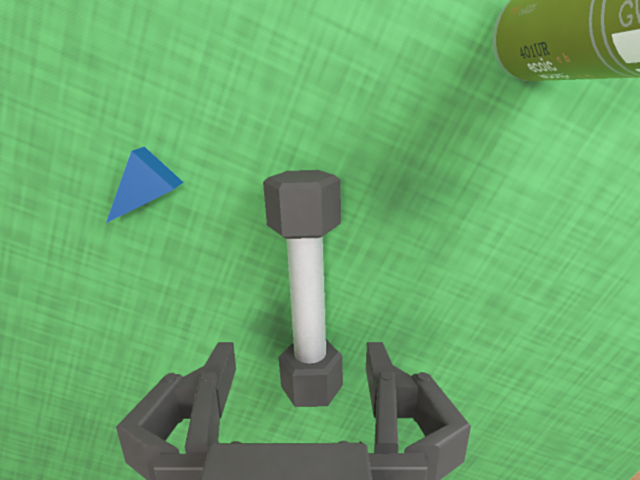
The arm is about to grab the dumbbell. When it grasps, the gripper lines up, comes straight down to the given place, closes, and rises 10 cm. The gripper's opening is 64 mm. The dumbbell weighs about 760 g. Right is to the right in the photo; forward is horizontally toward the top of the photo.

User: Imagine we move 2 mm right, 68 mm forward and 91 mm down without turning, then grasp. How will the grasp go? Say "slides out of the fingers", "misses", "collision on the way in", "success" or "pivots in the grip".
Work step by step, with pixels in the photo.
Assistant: Open fingertips: (259, 177) and (358, 176)
Their height above the table: 15 mm
Way in: clear.
The fingers overlap it by 28 mm from their tips.
Width at the pads: 48 mm
Once gripped, the pads press on it head-on.
Weight: about 760 g
Center of mass: (307, 294), 82 mm horizontally from the middle of where it's gripped
That's more twist than the pads can resist.
Answer: pivots in the grip
